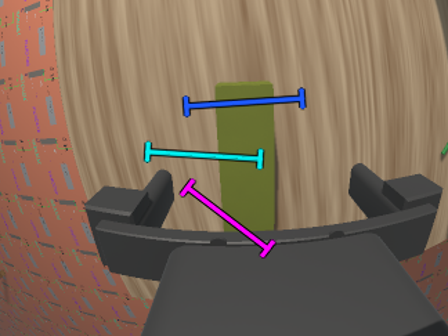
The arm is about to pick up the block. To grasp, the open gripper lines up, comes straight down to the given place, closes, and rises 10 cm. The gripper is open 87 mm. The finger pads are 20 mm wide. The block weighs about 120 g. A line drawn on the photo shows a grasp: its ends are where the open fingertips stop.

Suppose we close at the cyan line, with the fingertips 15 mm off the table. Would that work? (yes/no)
no
